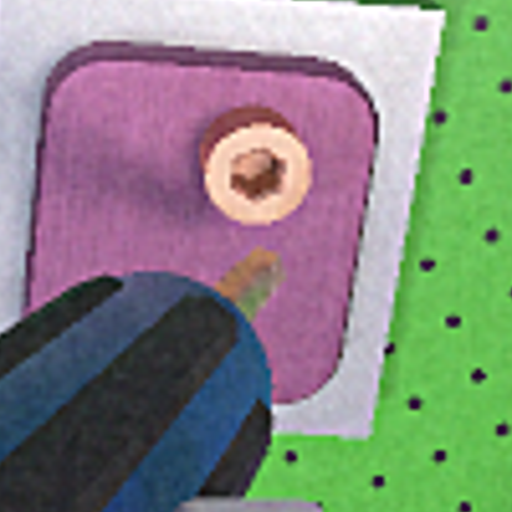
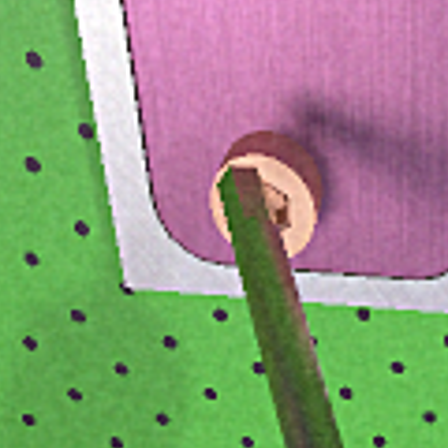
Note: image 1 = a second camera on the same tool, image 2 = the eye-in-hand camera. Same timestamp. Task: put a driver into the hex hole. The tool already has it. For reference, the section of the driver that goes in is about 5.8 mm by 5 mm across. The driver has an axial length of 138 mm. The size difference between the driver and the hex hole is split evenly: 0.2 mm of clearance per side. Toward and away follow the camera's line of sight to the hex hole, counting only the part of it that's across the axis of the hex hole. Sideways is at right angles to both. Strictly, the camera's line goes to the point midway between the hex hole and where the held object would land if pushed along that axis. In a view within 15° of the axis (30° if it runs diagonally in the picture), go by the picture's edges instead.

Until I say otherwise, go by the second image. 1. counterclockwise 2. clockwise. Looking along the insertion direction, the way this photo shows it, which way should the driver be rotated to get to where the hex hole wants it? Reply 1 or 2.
2
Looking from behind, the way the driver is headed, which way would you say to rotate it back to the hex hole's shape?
Clockwise.
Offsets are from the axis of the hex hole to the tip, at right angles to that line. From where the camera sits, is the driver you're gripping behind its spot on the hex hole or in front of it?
In front
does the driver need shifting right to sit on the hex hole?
yes
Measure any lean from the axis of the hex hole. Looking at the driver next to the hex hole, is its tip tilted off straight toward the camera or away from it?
Its tip is tilted off toward the camera.
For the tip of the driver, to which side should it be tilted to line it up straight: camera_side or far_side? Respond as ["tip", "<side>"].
["tip", "far_side"]
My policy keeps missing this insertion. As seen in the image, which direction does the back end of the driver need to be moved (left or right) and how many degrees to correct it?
Left, 22 degrees
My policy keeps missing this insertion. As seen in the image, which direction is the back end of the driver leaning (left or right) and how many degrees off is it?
Right, 22 degrees
